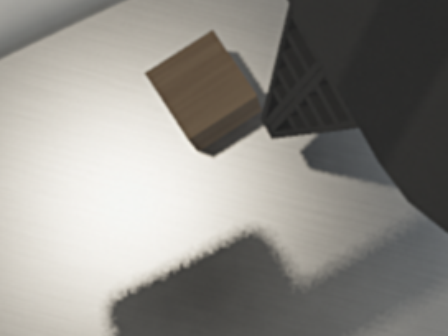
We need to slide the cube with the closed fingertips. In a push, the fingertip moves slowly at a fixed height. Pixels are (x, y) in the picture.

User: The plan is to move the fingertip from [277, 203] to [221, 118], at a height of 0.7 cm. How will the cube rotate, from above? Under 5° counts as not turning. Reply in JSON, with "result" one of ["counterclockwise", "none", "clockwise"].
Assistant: {"result": "none"}

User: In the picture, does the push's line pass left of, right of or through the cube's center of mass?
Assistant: Through it

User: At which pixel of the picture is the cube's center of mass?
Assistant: [204, 92]

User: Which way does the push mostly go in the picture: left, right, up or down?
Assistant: up
